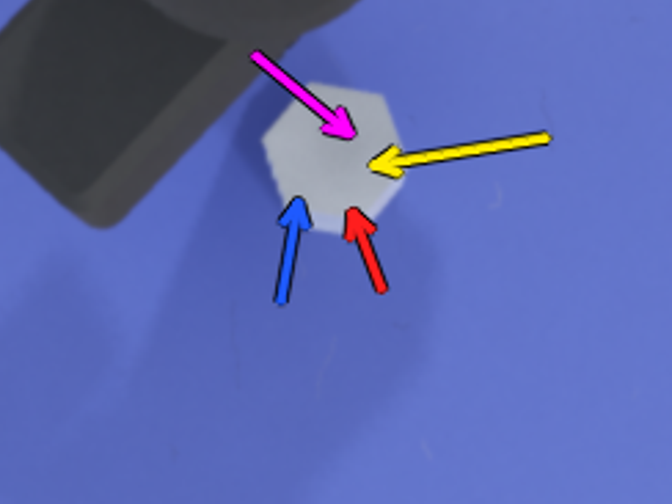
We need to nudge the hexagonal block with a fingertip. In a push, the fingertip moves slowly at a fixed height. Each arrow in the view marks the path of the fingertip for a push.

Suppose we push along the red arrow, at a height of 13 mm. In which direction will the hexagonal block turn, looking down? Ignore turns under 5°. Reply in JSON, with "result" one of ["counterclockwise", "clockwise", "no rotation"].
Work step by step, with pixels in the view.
The push goes from [381, 289] to [352, 212].
In the view, it goes mostly up.
The center of mass is at [335, 162].
The push's line passes through the center of mass.
Pushing up, through the center of mass, slides it with almost no turn.
Answer: {"result": "no rotation"}
